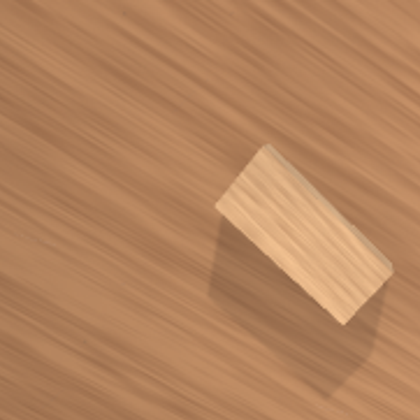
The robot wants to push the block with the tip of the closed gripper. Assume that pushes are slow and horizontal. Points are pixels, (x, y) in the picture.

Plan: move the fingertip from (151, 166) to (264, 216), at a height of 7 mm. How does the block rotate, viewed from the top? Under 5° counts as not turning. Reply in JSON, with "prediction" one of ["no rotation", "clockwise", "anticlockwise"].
{"prediction": "no rotation"}
